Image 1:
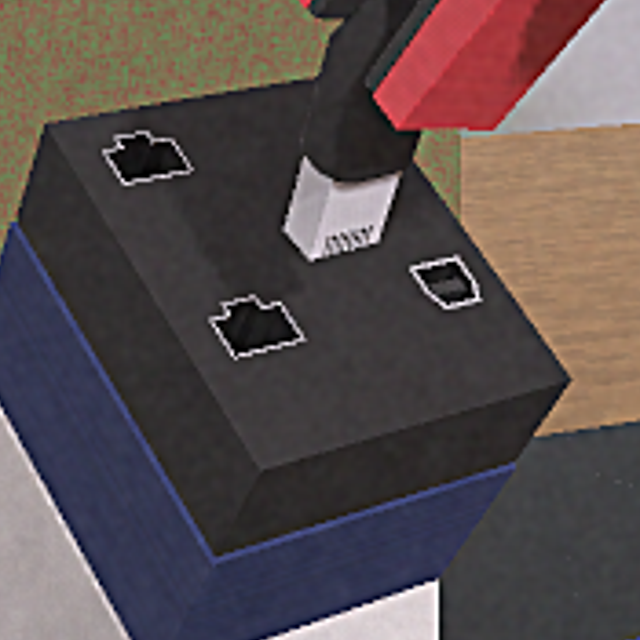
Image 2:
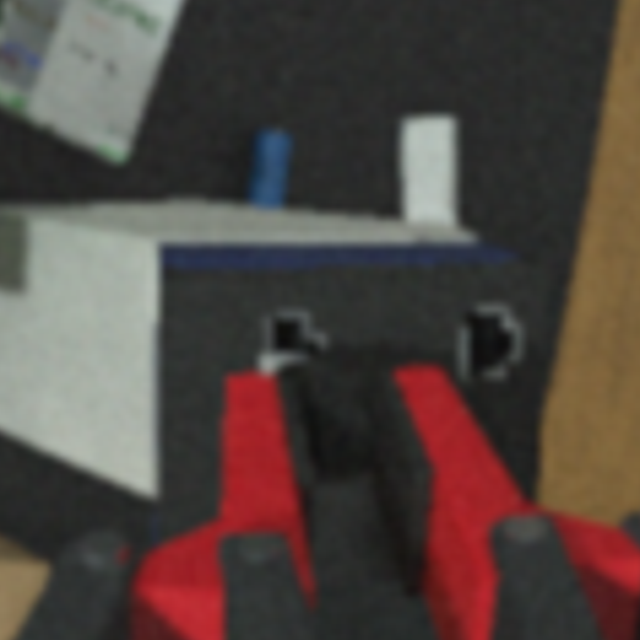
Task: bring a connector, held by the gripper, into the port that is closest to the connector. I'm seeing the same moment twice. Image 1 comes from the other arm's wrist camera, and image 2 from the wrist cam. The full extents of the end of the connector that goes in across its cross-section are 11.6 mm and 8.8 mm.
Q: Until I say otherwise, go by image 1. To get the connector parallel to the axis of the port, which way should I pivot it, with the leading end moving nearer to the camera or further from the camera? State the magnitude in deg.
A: further, 3°
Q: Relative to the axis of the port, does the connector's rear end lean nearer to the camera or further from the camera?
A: further
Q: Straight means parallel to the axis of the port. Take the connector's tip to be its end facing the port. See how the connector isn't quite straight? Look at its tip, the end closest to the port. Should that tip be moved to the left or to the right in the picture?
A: Left
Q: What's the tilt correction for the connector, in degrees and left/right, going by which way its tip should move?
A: 7° left
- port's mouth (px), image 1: (257,330)
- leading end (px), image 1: (330,237)
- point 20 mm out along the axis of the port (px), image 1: (300,240)
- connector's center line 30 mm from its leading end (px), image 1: (382,65)
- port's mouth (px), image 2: (287,350)
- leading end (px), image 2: (281,389)
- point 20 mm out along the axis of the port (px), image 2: (298,373)
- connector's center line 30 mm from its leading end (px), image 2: (329,427)
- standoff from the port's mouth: 23.5 mm
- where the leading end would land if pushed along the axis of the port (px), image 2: (269,360)
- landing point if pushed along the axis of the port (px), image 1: (278,342)
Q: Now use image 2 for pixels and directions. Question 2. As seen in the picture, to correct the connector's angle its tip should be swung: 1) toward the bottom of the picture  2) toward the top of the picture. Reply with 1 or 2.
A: 2
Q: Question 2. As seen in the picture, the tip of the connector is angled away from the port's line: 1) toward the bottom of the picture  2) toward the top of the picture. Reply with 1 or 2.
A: 1
